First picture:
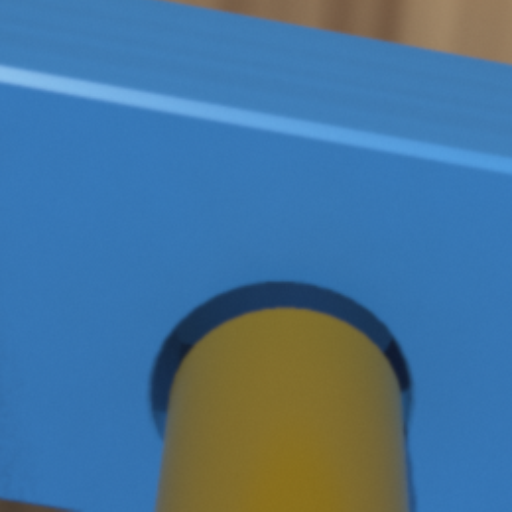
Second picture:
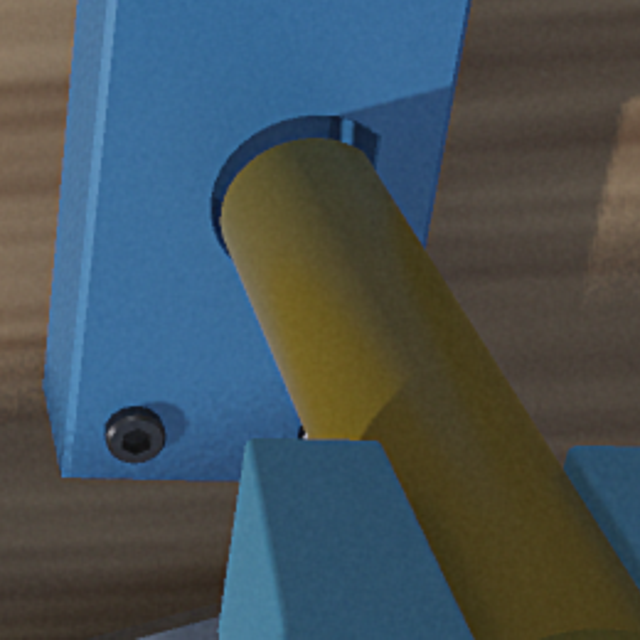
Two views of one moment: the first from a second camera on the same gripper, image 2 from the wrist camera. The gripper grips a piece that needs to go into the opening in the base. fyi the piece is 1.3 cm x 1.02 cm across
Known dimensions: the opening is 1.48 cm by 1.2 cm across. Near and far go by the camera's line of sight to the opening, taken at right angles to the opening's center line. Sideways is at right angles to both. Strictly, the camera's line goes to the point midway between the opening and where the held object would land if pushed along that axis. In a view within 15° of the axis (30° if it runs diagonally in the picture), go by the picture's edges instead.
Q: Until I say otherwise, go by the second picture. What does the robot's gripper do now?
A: It's lined up and straight, so guide it straight in.
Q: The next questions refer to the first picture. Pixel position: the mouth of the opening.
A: (281, 400)
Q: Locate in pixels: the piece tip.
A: (285, 411)
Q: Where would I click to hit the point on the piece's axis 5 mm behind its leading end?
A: (283, 468)
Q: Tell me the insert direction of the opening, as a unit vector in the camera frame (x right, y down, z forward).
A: [-0.01, -0.27, 0.96]
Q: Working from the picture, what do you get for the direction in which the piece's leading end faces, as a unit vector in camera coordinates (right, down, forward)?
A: [-0.01, -0.27, 0.96]
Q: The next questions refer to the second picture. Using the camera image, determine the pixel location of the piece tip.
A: (305, 213)
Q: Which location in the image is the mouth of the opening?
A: (308, 201)
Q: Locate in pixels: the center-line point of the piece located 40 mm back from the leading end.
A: (501, 586)
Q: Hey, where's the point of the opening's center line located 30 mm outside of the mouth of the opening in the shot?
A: (439, 449)
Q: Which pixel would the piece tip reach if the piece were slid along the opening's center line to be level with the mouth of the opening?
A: (298, 199)
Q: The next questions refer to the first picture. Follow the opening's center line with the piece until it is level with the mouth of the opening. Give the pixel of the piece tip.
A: (286, 389)
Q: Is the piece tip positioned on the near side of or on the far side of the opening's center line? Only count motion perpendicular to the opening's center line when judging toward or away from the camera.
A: Near side
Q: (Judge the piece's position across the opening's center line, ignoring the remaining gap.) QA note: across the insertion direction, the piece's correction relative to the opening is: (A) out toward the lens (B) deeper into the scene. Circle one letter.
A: B
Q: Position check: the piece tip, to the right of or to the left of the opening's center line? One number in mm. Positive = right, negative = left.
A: 0.3
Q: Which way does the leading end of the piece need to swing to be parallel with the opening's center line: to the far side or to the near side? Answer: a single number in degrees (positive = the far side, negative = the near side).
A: 0.1
